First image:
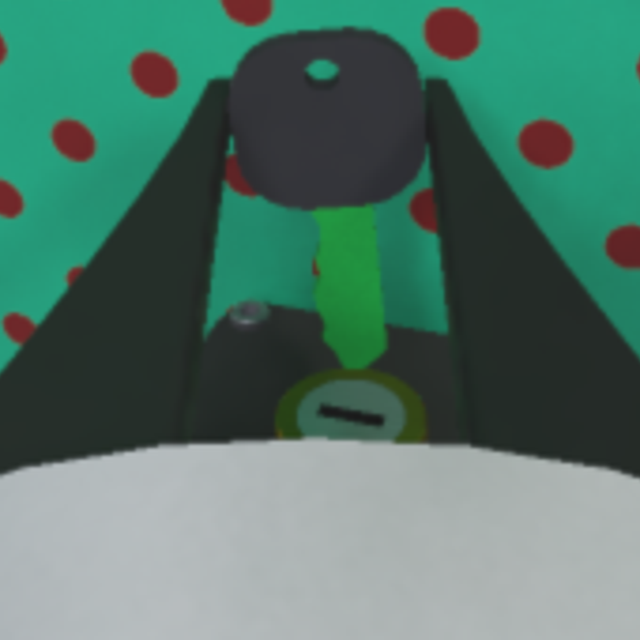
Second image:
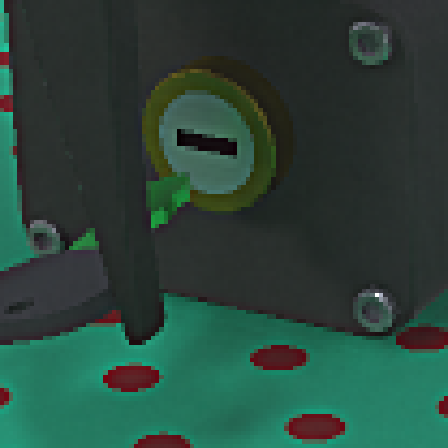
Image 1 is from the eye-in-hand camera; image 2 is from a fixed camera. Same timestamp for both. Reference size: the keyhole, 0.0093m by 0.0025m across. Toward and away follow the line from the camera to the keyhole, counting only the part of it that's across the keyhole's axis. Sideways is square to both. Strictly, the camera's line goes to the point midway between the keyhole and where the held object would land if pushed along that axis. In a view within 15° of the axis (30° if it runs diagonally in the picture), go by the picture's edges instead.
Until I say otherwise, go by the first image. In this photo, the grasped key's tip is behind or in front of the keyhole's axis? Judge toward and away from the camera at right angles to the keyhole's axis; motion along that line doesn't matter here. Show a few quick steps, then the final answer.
The first image: tip at [355, 363], keyhole at [351, 415]
The second image: tip at [181, 180], keyhole at [206, 143]
Let g be the gap along the axis, d the offset away from the first image's camera, and s the offset to the right in the first image
s ≈ 0.6 mm
In the first image it looks 7.0 mm out along the axis: 0.72 g + 0.69 d = 7.0
In the second image it looks 2.1 mm across the axis (down is positive): 0.92 d - 0.4 s = 2.1
Solving: g = 7.3 mm, d = 2.5 mm
So: Behind
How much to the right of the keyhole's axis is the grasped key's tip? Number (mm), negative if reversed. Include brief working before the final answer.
Tip at [355, 363], keyhole at [351, 415]
Gap along the axis ≈ 7.3 mm
Pushed straight in, it lands at [355, 403]
Its miss has a component of 4.2 px to the right
Scale that way ≈ 7.3 px/mm
Offset = 4.2 / 7.3 = 0.6 mm
So: 0.6
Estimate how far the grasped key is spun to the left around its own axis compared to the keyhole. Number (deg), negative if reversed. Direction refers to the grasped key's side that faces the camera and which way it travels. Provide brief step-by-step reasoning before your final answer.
Across its tip, its midline runs from [345, 364] to [365, 363]
Matched to the keyhole, that would run from [345, 362] to [364, 365]
So it's rolled about 16° to the right
So: -16
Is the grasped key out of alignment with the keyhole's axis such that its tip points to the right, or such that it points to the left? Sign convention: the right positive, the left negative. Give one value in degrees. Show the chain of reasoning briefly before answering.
Tip at [355, 363]
30 mm back along its center line: [334, 175]
If it were straight, that would be at [355, 177]
The difference has a component of 21.0 px to the left
At about 8.25 px/mm, that's 21.0 / 8.25 = 2.5 mm
Its back end leans asin(2.5 / 30) = 5° that way, so its tip points to the right
So: 5
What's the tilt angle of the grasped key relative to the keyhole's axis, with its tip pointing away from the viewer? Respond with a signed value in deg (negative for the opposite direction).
-1
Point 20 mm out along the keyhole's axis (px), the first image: [350, 302]
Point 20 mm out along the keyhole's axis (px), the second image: [129, 197]
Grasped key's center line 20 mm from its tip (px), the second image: [113, 239]
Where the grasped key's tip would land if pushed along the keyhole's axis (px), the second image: [208, 161]
